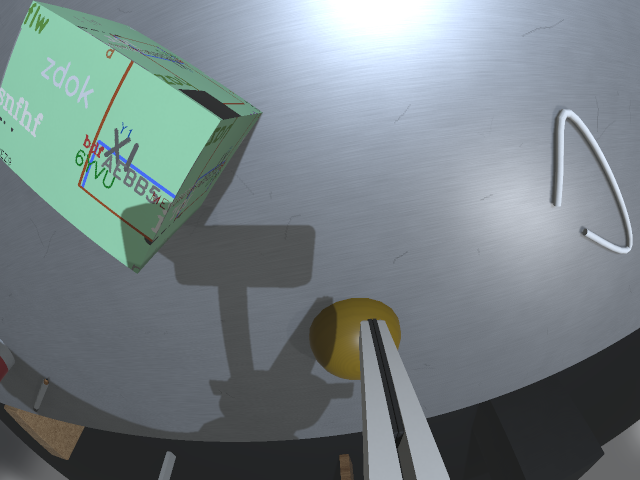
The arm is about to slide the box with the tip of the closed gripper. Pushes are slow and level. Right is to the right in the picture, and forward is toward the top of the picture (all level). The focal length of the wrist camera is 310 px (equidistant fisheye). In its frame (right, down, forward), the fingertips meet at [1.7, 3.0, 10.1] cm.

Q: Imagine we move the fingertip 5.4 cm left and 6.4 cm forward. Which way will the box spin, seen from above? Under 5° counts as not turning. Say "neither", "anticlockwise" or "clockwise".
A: anticlockwise

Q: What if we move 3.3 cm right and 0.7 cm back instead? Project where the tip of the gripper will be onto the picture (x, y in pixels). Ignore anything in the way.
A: [454, 335]

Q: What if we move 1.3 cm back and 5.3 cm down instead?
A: [352, 277]
